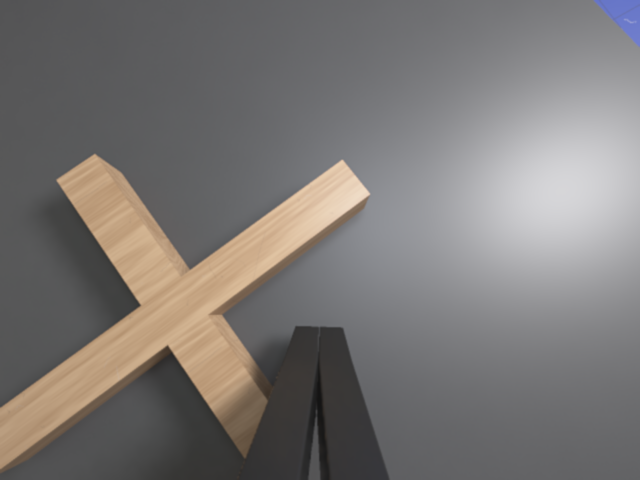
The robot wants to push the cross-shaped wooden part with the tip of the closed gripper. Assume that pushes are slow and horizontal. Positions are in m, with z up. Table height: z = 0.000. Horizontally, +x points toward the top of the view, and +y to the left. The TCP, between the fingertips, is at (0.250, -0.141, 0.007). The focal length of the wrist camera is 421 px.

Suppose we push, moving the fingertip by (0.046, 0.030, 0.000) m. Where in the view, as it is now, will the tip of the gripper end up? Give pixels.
(239, 228)

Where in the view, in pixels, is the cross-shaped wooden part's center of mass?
(184, 310)

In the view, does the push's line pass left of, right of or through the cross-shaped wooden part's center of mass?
Right of it

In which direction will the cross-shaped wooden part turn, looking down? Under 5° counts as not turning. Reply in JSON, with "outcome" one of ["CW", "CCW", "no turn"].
{"outcome": "CCW"}
